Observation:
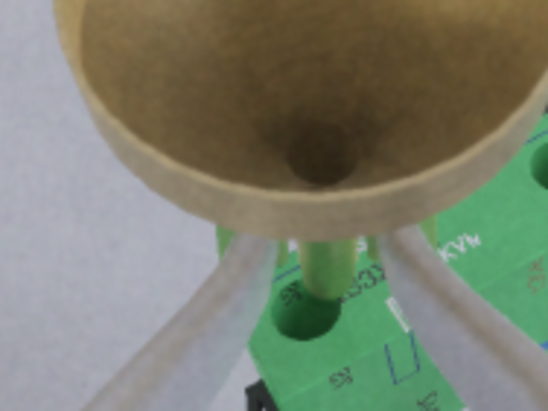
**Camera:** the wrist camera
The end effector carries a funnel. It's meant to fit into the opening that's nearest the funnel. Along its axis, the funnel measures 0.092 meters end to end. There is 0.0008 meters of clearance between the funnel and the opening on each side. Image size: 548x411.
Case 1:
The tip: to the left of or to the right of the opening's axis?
Right
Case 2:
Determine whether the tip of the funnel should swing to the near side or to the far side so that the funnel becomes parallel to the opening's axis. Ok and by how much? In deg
12.3 degrees to the near side
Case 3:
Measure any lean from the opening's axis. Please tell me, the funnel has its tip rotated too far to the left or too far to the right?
Too far to the left.
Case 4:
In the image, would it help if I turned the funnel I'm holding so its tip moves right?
Yes
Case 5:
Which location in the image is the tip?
[328, 274]
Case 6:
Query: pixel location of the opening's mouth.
[306, 308]
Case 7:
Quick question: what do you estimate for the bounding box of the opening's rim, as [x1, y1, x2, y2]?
[271, 277, 341, 340]
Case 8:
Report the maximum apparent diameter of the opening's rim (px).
72
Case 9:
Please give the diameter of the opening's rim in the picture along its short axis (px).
62
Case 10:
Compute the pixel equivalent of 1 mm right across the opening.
5.2
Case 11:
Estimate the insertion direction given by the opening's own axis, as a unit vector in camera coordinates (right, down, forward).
[0.15, 0.64, 0.76]
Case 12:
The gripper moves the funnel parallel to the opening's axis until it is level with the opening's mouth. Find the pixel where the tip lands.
[337, 304]
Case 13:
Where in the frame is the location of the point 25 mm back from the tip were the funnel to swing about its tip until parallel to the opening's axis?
[304, 195]
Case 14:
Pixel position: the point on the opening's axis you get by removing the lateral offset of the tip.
[295, 278]
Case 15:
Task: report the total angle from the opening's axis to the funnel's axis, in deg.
13.2
